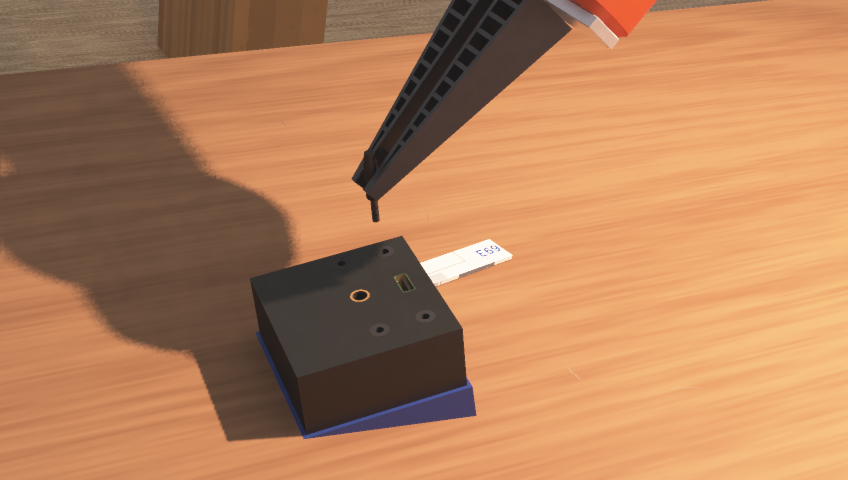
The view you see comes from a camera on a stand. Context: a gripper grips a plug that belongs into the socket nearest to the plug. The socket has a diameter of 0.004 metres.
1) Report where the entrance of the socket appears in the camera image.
(384, 251)
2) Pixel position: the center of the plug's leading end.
(376, 221)
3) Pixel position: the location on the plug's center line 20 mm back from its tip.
(372, 185)
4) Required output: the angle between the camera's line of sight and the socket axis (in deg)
54.2
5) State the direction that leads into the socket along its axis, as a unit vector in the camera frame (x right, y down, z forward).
[0.08, 0.81, 0.58]
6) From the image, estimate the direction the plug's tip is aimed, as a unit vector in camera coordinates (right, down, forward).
[0.07, 0.80, 0.59]
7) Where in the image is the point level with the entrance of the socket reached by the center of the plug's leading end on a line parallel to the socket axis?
(379, 253)
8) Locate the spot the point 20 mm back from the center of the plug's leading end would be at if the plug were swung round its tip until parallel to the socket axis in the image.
(372, 185)
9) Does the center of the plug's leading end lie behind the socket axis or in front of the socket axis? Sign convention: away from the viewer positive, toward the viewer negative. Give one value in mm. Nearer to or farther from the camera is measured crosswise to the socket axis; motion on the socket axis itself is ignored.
-1.0
